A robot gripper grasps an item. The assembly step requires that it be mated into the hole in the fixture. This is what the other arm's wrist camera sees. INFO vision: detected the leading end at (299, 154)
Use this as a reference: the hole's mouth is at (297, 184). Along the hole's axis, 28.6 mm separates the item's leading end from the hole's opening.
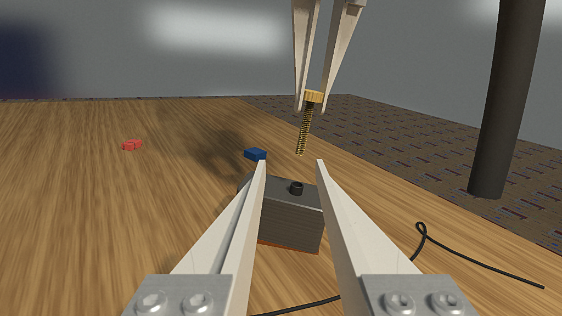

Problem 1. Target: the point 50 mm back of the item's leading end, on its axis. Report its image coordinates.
(311, 98)

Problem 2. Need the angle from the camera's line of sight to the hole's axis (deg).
64 degrees

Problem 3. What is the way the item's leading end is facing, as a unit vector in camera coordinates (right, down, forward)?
[-0.18, 0.93, 0.32]

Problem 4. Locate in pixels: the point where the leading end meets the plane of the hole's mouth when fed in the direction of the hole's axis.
(293, 182)

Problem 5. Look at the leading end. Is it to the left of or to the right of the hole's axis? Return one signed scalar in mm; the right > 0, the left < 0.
-3.8

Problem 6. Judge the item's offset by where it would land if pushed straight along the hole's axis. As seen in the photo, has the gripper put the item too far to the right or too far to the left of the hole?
It has put it too far to the left.

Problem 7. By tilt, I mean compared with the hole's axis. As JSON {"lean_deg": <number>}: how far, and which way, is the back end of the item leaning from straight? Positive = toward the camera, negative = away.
{"lean_deg": -3}

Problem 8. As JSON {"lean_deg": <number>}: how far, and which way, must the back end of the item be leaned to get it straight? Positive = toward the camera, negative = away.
{"lean_deg": 3}

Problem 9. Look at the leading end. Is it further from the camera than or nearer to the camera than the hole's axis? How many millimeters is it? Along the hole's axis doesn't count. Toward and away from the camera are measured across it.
Further, 1.6 mm
